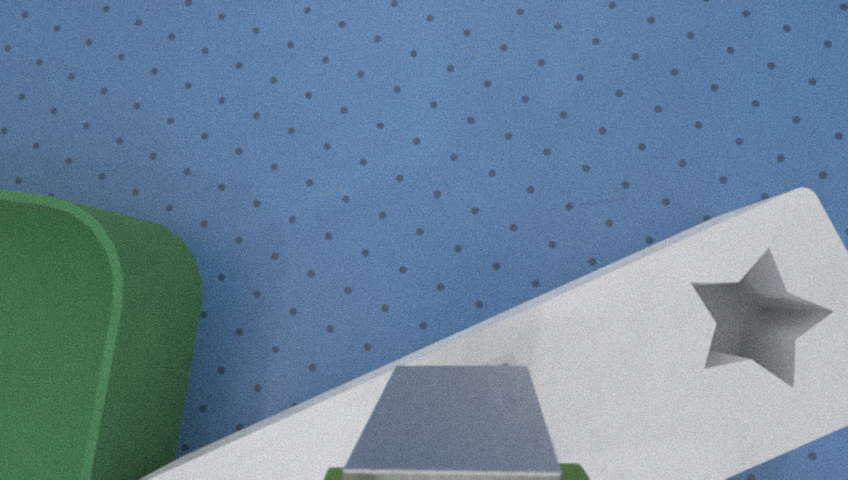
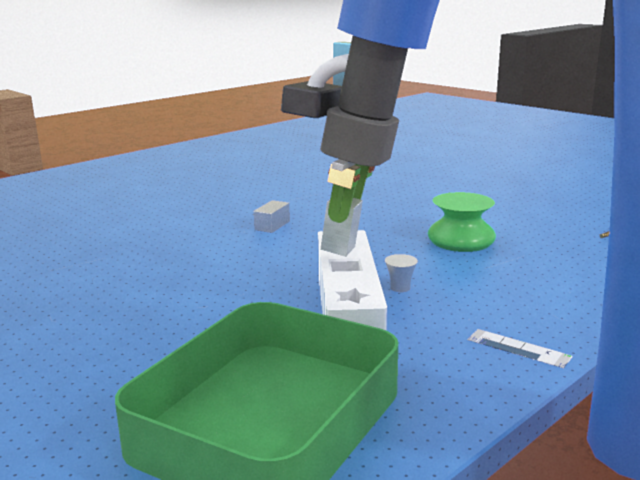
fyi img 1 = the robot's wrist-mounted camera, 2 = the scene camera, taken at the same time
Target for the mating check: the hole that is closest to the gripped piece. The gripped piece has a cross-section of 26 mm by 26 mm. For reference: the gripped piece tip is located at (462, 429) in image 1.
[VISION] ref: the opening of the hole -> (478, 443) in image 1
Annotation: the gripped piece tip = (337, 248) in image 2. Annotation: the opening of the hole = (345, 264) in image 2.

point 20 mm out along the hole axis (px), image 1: (478, 467)
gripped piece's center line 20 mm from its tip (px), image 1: (459, 474)
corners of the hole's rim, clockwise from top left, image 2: (330, 259), (358, 259), (360, 270), (332, 270)
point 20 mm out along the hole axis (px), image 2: (345, 245)
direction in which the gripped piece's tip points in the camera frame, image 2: [-0.13, 0.90, 0.41]
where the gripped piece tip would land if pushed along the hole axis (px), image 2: (337, 265)
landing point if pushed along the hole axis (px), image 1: (464, 413)

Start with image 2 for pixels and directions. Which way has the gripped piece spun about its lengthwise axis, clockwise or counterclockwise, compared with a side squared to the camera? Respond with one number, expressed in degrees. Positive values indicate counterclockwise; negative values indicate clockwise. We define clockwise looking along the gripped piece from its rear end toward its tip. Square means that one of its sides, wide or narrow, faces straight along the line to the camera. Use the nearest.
-16

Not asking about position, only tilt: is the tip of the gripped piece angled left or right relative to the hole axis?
left

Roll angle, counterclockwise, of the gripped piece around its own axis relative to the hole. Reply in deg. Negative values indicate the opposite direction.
-24

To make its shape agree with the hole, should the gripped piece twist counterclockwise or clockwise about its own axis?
counterclockwise

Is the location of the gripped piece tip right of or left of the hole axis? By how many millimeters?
left, 7.1 mm

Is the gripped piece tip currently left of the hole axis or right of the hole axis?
left

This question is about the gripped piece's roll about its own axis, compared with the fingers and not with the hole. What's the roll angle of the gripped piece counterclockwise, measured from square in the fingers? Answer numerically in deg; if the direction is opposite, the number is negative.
0

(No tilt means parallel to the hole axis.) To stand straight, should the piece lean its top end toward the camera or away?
away

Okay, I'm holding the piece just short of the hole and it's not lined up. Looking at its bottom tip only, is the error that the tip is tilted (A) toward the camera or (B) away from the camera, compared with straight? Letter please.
B

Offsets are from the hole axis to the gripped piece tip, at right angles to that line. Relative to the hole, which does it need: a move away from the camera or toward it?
away

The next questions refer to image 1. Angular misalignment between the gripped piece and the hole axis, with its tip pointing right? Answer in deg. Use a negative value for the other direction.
0
